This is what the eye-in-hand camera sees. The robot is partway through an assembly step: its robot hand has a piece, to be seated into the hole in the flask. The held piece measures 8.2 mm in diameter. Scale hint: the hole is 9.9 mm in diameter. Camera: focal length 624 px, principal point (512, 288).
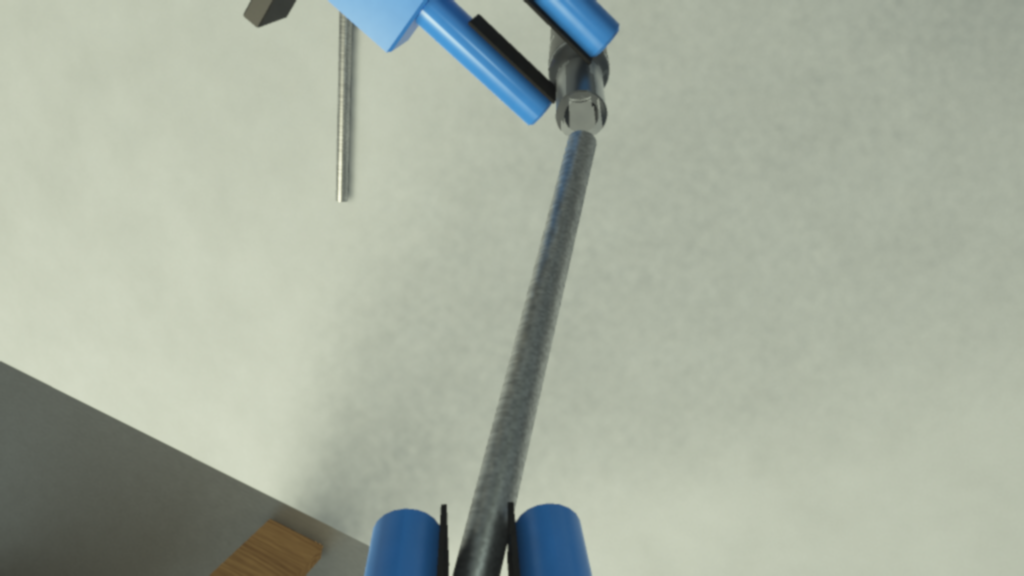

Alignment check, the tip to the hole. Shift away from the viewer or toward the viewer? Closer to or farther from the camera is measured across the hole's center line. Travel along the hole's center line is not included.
Toward
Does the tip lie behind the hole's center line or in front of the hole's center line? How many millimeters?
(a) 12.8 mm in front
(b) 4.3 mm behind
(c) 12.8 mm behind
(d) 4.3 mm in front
b
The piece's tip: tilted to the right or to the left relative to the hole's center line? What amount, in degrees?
Right, 11°
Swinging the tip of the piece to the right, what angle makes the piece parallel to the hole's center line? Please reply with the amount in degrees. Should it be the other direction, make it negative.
-11
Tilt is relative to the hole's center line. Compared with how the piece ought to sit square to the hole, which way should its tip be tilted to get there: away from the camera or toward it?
Away from the camera
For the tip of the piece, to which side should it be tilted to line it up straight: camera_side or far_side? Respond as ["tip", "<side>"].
["tip", "far_side"]
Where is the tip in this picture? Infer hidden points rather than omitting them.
(582, 141)
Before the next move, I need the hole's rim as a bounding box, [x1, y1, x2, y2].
[564, 99, 598, 132]
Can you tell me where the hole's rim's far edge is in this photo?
(582, 132)
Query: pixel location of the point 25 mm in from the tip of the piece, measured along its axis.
(566, 205)
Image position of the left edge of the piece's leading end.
(567, 141)
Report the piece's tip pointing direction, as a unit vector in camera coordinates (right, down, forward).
[0.22, -0.79, 0.56]
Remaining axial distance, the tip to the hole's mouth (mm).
8.3 mm
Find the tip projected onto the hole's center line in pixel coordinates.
(582, 127)
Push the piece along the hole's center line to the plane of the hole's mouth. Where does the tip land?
(581, 130)
